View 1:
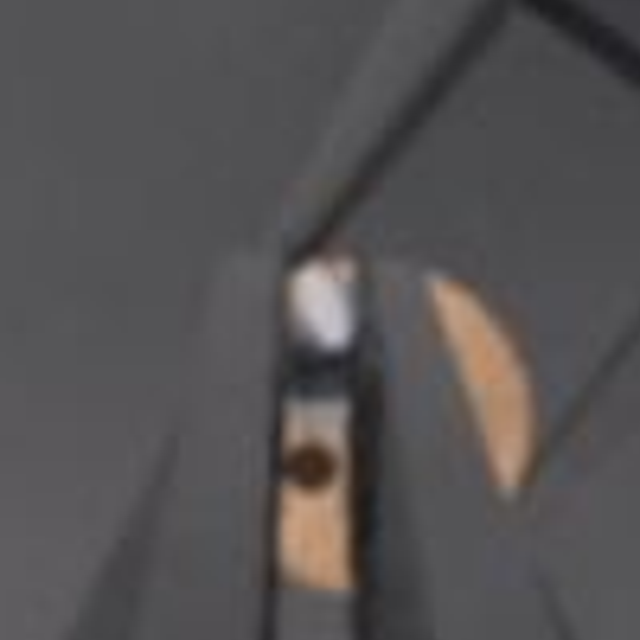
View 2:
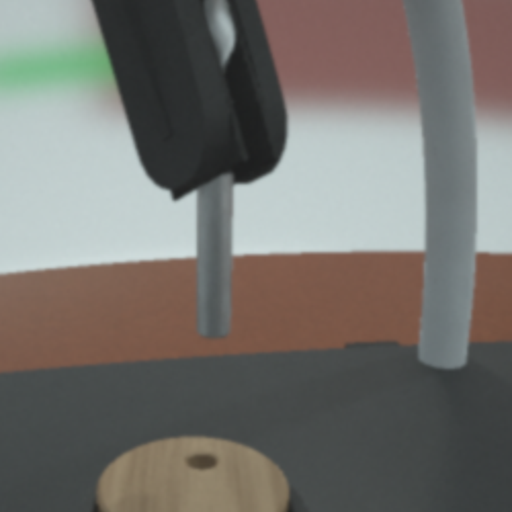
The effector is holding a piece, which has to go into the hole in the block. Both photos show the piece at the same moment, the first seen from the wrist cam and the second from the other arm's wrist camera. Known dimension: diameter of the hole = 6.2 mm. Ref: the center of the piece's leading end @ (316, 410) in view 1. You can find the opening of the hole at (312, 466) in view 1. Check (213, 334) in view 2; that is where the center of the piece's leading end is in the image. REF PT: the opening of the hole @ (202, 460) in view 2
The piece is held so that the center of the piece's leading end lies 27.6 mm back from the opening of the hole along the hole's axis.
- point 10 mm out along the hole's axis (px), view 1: (313, 459)
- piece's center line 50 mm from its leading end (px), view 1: (321, 336)
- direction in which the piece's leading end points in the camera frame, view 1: [-0.04, 0.18, 0.98]
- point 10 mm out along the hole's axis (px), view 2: (202, 415)
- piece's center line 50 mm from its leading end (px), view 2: (216, 42)
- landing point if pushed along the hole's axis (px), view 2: (211, 467)
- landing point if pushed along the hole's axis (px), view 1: (314, 437)

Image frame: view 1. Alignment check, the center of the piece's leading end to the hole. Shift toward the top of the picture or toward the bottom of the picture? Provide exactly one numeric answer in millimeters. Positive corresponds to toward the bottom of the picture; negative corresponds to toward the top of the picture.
3.2

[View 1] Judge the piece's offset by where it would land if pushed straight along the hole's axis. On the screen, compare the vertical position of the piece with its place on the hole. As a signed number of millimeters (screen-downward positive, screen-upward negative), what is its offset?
-3.2 mm
